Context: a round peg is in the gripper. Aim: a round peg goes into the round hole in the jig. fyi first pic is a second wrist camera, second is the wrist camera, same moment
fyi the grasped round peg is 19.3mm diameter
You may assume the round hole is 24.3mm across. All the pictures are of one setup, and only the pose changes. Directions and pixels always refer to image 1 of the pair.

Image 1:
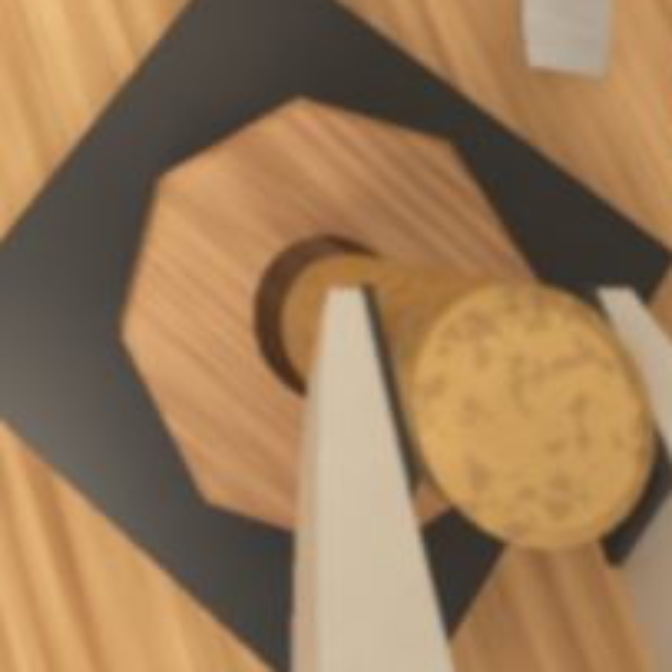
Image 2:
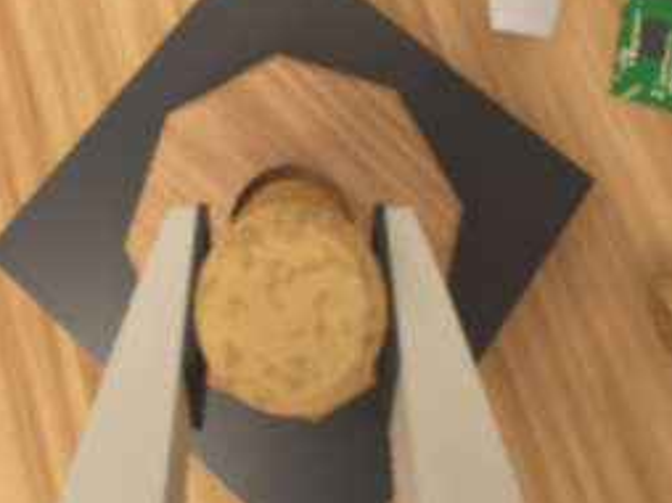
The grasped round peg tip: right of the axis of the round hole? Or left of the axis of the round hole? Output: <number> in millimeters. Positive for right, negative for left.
0.0

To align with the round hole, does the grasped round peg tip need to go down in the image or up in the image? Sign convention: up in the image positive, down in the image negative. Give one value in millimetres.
0.0

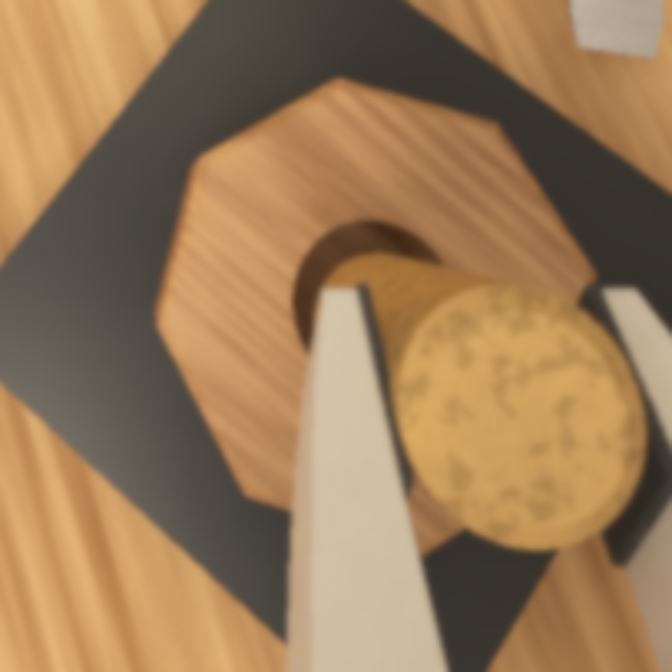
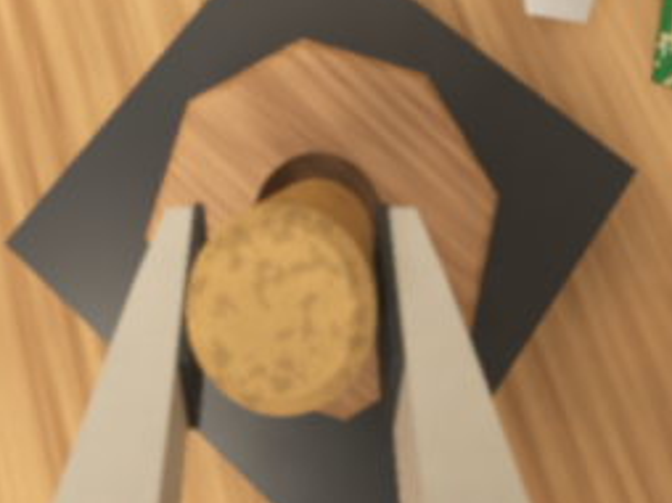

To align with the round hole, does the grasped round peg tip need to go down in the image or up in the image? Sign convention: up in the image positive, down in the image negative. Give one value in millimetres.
2.1

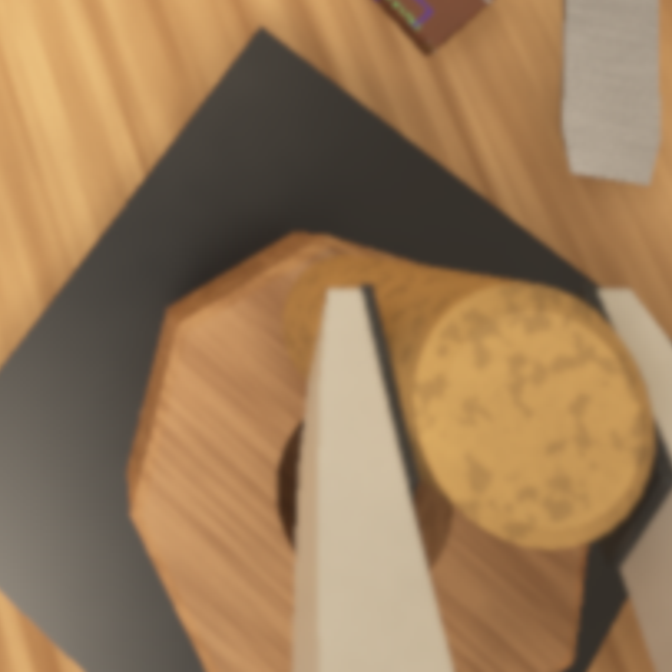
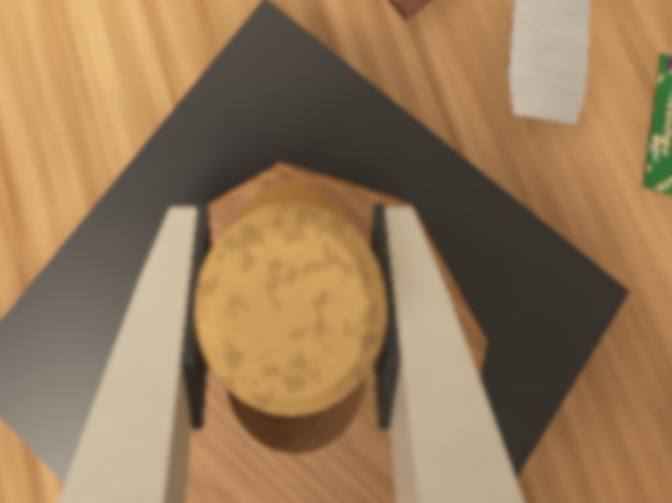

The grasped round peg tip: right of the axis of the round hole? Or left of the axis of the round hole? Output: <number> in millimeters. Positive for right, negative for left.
-0.8

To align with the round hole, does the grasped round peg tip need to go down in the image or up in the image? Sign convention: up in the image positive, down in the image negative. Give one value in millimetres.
-21.2
